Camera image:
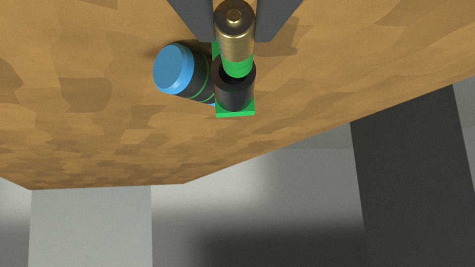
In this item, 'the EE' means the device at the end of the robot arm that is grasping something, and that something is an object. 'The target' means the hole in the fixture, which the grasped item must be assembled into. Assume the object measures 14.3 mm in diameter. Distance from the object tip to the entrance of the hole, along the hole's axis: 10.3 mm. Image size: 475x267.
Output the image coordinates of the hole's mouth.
(233, 70)
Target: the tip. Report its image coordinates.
(237, 63)
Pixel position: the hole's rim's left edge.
(218, 71)
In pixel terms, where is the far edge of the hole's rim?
(233, 56)
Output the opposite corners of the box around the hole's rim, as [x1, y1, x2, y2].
[218, 56, 248, 84]
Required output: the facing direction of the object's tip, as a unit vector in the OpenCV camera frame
[0.03, 0.12, 0.99]
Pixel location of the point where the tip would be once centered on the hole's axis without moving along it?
(232, 62)
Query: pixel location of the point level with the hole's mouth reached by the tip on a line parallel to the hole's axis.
(237, 71)
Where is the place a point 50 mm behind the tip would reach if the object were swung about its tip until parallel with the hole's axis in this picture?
(237, 5)
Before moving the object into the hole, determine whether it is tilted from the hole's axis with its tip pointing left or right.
right
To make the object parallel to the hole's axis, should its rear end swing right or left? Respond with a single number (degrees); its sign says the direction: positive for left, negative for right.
-2
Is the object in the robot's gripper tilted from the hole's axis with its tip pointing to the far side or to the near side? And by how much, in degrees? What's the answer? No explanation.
far side, 5°
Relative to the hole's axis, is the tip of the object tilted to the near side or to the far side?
far side
